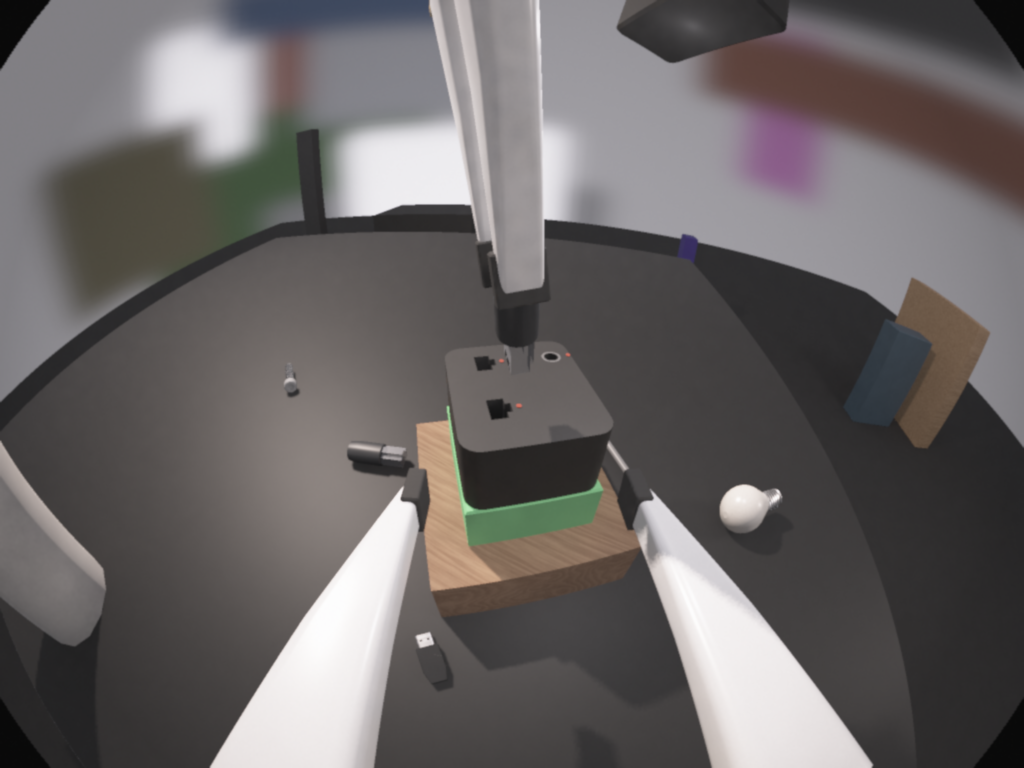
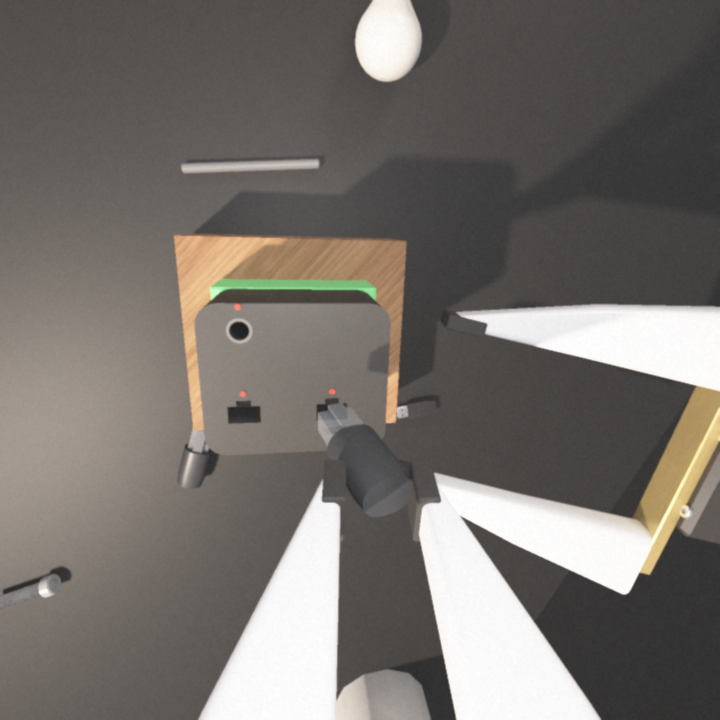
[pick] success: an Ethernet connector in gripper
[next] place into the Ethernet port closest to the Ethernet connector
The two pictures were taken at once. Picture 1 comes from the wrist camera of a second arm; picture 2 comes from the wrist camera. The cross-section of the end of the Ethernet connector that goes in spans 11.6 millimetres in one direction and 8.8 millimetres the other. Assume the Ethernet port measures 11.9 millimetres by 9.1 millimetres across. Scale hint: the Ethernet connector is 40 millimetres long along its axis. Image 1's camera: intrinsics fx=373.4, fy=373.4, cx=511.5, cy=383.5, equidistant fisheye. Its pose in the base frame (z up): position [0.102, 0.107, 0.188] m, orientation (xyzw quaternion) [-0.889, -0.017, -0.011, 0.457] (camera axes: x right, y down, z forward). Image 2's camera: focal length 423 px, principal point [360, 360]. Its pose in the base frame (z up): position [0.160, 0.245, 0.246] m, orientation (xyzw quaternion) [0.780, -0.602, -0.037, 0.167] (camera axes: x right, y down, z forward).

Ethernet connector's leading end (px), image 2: [334, 417]
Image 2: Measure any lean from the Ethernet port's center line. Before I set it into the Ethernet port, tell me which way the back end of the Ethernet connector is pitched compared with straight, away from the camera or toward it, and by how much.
Away from the camera by 9°
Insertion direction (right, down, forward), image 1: [-0.04, 0.81, 0.58]
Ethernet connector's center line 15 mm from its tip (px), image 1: [516, 331]
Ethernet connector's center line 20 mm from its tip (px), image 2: [357, 452]
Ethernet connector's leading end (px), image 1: [516, 361]
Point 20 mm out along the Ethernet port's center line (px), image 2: [336, 436]
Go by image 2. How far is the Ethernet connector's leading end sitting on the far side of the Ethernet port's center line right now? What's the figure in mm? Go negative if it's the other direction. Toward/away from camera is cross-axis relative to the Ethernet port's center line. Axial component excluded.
-7.0
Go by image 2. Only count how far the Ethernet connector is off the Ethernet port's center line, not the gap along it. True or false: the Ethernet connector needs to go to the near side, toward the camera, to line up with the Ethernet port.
False
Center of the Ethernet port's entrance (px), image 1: [497, 408]
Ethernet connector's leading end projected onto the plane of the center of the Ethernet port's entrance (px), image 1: [514, 405]
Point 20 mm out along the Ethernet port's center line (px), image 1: [497, 364]
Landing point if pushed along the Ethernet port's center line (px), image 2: [329, 395]
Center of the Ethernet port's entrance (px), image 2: [332, 411]
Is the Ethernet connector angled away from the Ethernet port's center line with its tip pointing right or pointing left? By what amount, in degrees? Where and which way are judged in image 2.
14° left
